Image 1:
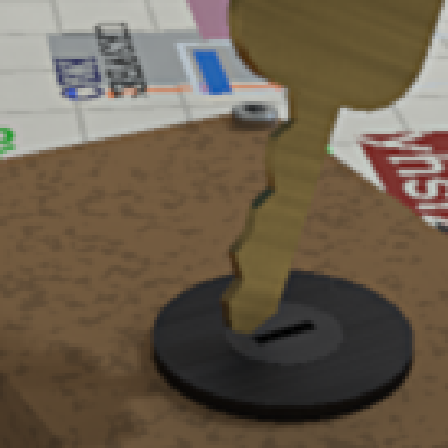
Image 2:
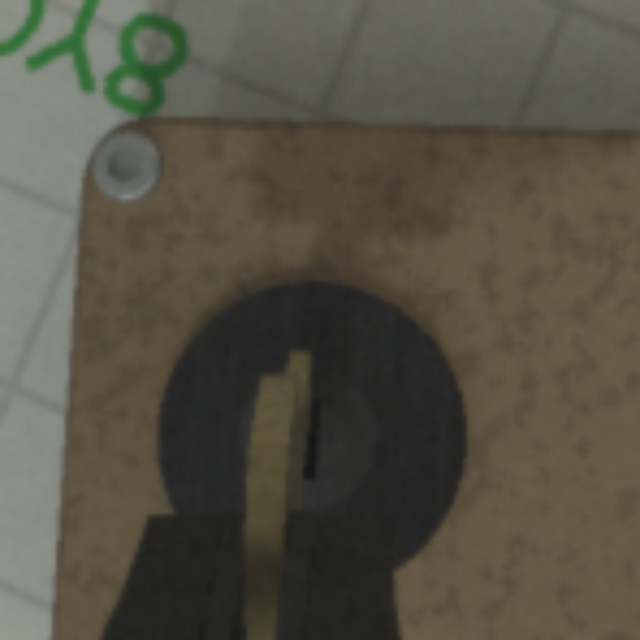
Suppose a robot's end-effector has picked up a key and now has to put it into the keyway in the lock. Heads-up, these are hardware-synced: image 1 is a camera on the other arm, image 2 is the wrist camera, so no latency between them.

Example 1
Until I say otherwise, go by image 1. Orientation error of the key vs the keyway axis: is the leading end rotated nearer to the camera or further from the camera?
nearer
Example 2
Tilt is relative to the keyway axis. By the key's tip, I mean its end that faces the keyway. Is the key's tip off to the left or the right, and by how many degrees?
The left, 16°
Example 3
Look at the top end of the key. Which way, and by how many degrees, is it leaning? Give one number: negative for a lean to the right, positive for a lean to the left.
-16°
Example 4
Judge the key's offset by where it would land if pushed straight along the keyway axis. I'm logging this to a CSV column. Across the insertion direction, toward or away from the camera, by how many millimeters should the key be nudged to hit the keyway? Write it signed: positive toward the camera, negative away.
-3.8
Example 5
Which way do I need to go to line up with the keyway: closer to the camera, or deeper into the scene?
Deeper into the scene.
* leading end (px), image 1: [236, 330]
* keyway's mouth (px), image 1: [284, 332]
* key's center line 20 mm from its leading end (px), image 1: [289, 161]
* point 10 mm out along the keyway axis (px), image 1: [287, 257]
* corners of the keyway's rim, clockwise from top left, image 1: [250, 337], [308, 320], [317, 328], [259, 345]
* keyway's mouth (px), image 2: [307, 438]
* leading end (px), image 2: [301, 367]
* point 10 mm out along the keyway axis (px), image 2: [282, 433]
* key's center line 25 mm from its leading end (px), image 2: [286, 477]
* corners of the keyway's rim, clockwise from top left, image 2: [300, 396], [321, 397], [315, 479], [294, 478]
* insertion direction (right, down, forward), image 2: [0.19, 0.04, 0.98]
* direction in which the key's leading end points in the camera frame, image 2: [0.00, -0.41, 0.91]
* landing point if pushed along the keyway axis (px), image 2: [308, 369]
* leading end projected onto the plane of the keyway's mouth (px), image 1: [236, 349]
